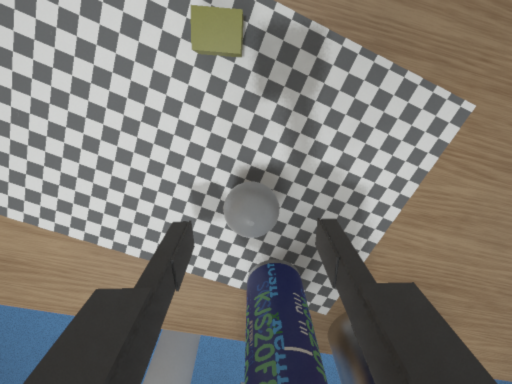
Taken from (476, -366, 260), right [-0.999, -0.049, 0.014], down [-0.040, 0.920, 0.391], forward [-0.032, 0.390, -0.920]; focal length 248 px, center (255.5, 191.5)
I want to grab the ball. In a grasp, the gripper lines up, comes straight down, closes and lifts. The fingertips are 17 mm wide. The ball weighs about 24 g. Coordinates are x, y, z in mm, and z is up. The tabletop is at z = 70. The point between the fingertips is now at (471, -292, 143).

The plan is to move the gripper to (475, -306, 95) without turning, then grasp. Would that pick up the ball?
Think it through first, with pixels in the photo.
Open fingertips: (202, 179) and (297, 178)
Their height above the table: 25 mm
Way in: clear.
The fingers overlap it by 9 mm from their tips.
They meet a corner or a slope.
That's too steep for friction to hold.
Answer: No.
